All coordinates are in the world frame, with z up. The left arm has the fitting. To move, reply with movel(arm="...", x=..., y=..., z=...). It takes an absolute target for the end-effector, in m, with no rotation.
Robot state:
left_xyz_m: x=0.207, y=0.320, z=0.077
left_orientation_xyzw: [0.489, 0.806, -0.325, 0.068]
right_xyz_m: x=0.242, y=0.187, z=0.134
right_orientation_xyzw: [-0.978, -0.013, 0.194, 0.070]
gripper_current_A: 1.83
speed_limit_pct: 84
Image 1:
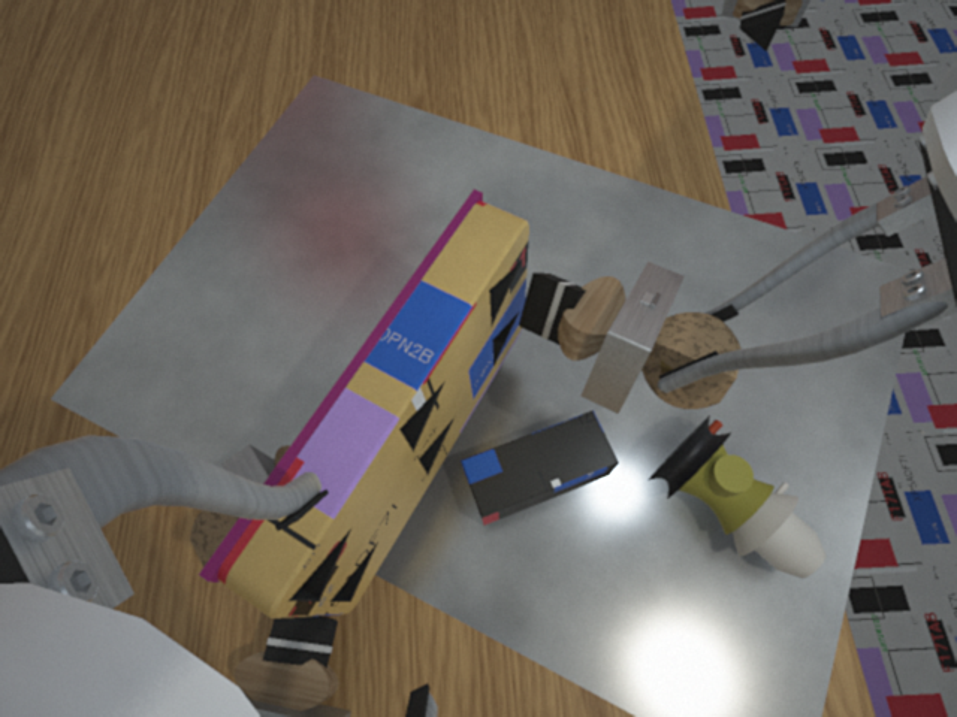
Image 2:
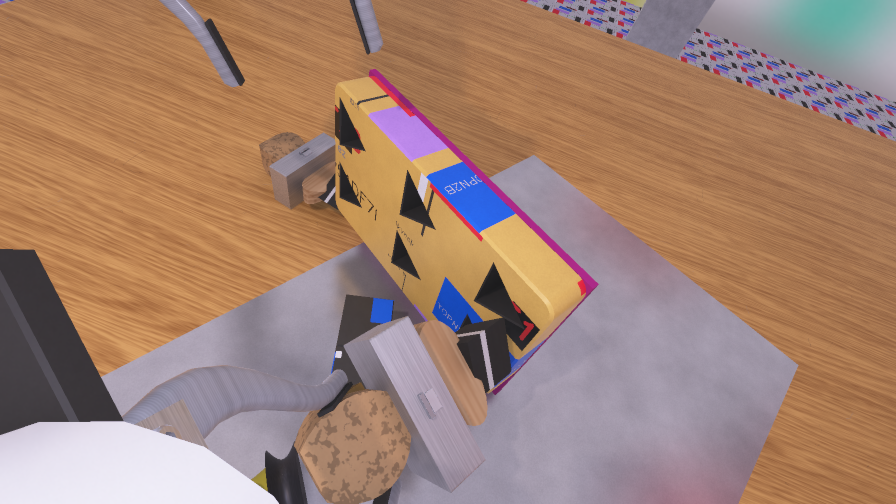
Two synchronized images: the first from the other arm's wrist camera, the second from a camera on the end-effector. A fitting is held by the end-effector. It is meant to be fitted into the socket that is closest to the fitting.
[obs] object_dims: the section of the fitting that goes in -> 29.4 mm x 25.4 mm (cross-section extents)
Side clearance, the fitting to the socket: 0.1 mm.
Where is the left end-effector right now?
x=0.207, y=0.320, z=0.077
